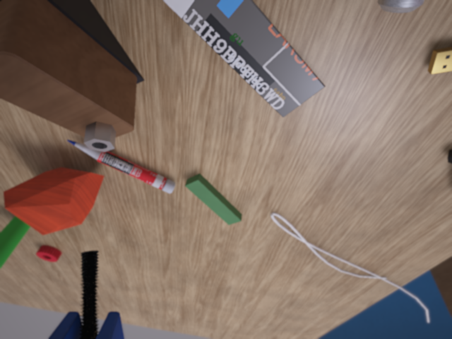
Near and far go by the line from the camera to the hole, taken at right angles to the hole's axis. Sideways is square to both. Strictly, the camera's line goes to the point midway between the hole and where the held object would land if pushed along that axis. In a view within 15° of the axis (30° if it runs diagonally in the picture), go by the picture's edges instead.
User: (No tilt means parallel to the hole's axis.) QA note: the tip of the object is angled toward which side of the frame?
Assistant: Left

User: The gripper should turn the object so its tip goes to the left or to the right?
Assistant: So the tip goes to the right.

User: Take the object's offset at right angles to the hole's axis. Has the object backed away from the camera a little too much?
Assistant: No

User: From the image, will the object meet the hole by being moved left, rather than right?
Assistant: Yes
